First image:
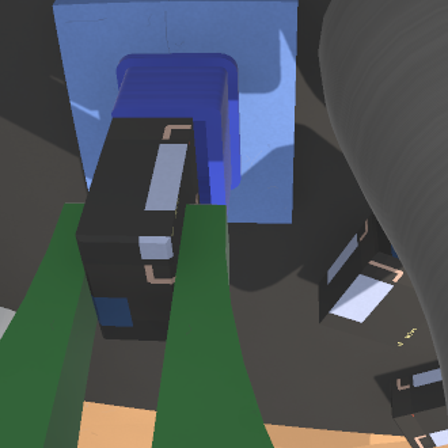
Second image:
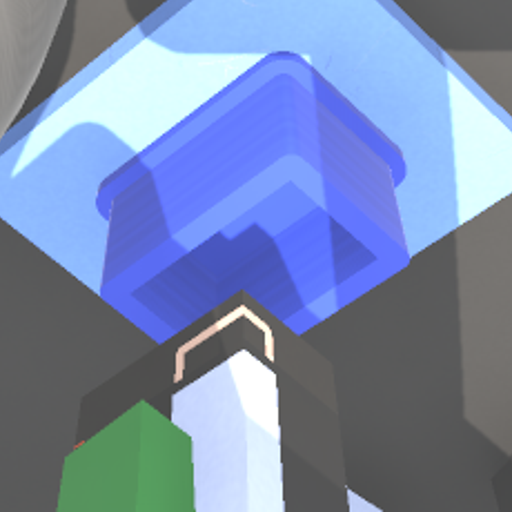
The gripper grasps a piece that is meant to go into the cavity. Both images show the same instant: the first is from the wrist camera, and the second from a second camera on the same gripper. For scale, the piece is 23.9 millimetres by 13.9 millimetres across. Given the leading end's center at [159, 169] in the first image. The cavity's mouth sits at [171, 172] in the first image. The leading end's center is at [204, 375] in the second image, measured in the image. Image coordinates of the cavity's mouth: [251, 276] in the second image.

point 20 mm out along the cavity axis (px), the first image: [157, 245]
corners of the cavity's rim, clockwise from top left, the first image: [127, 120], [205, 120], [212, 218], [142, 217]
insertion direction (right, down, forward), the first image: [0.00, -0.71, 0.70]
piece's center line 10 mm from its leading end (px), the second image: [203, 462]
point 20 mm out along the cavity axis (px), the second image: [258, 439]
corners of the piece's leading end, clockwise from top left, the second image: [90, 392], [241, 290], [322, 357], [170, 453]
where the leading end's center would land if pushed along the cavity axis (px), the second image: [205, 312]
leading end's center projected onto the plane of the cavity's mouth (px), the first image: [166, 140]
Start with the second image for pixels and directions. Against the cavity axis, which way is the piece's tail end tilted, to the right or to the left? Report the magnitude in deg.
0°
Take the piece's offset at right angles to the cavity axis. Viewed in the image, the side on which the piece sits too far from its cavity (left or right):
Left
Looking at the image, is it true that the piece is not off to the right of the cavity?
Yes
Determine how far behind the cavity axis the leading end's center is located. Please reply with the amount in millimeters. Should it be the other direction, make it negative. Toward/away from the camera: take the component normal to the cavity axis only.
+5.5
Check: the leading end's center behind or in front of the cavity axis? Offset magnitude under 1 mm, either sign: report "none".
behind
